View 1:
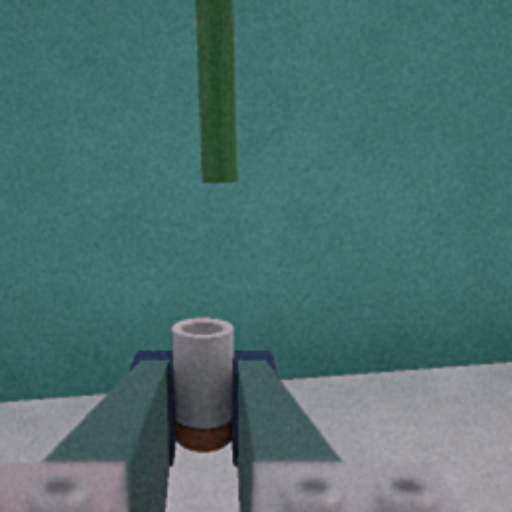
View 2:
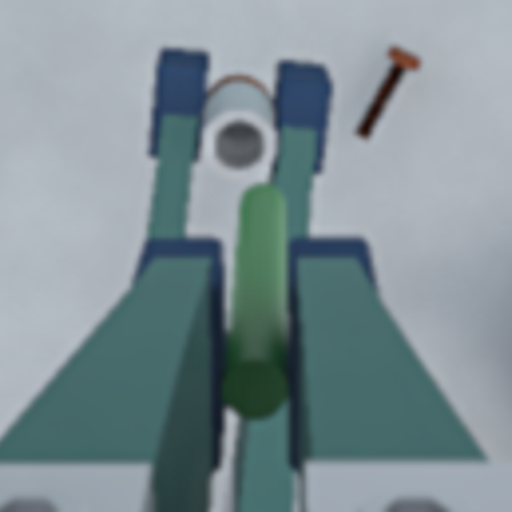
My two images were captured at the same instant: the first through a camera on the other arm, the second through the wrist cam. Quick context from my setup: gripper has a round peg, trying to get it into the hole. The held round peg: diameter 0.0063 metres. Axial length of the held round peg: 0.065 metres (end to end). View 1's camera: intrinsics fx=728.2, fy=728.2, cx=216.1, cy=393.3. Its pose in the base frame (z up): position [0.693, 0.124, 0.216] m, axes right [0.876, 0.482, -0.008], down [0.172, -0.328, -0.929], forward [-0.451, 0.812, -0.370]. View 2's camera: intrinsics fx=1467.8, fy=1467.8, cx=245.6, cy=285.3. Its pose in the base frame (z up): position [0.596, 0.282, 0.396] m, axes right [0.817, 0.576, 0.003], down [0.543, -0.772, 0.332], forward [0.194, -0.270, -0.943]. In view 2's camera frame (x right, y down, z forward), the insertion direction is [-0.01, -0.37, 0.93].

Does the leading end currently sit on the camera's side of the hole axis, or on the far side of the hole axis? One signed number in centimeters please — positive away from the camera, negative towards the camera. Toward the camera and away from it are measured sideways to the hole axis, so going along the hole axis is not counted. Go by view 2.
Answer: 0.1
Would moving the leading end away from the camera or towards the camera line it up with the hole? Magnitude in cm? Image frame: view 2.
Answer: 0.1 cm towards
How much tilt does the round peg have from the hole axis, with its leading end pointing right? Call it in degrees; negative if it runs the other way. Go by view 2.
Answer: 2
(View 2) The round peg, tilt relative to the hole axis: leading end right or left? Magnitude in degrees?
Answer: 2° right
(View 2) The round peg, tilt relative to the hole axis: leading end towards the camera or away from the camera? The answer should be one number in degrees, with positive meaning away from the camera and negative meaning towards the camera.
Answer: 3
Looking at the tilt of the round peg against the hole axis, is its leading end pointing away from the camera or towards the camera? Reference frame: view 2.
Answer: Away
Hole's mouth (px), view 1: [202, 327]
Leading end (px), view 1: [219, 181]
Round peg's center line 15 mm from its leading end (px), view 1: [216, 87]
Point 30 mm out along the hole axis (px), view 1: [201, 160]
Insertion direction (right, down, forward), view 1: [0.00, 0.91, 0.40]
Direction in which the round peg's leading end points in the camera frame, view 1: [0.03, 0.93, 0.36]
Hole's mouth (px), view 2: [239, 146]
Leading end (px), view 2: [262, 205]
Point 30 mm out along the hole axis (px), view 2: [239, 208]
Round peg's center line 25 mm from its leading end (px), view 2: [259, 260]
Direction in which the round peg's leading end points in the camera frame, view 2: [0.02, -0.32, 0.95]
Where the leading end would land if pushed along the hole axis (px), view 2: [259, 150]
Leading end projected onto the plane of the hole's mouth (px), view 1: [219, 328]
